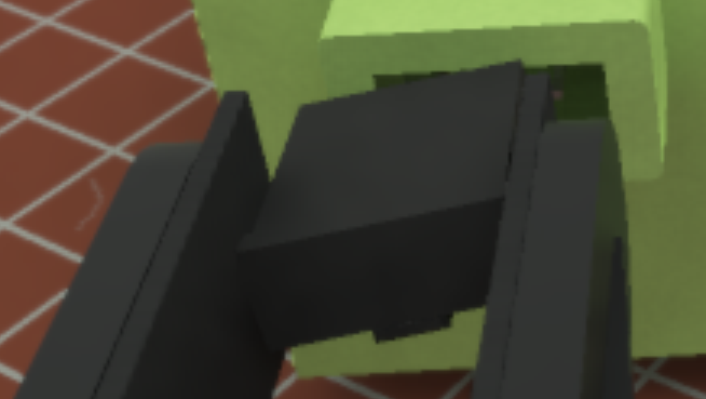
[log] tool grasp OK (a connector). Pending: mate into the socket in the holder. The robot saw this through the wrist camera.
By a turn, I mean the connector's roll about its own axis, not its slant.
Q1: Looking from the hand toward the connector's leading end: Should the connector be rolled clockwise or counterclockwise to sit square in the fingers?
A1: clockwise
